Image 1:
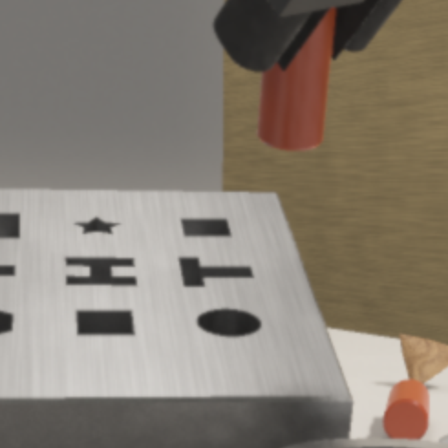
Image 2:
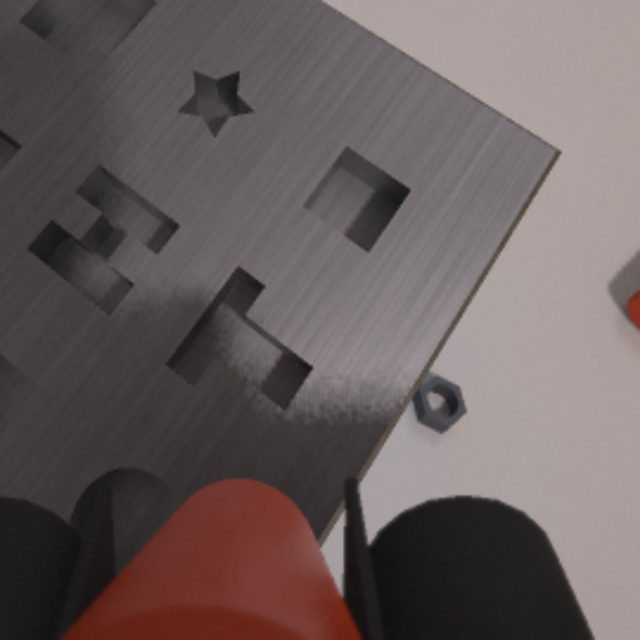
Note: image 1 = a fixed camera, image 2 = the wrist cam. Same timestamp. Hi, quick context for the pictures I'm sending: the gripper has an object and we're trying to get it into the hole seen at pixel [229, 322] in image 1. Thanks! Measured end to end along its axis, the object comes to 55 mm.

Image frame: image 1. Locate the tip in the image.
[289, 141]
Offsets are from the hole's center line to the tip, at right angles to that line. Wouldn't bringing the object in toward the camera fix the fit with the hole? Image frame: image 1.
Yes
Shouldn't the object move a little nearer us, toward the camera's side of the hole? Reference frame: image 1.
Yes
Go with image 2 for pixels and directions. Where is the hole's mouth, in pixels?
[124, 529]
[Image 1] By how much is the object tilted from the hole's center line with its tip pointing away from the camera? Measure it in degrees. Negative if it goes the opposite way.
1
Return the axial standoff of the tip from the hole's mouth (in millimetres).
39
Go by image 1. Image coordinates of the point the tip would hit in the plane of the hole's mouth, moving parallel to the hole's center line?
[277, 303]
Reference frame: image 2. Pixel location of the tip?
[238, 569]
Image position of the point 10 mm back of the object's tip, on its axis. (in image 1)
[293, 96]
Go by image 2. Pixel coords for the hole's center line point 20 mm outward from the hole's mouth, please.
[96, 550]
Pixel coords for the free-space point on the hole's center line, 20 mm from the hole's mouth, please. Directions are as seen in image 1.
[233, 240]
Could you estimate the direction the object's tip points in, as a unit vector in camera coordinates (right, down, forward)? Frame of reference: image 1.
[-0.08, 0.86, 0.50]
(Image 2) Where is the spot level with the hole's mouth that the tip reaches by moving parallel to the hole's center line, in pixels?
[245, 523]
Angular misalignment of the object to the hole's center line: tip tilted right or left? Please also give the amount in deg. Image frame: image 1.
1° left
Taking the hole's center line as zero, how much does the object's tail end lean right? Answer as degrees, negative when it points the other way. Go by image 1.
1
